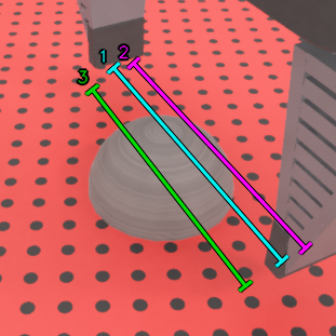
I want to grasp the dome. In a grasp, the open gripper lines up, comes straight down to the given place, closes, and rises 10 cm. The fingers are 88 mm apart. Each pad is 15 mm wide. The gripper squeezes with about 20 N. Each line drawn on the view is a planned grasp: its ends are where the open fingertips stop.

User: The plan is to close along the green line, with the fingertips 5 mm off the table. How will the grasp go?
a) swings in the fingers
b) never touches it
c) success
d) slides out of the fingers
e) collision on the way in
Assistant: c
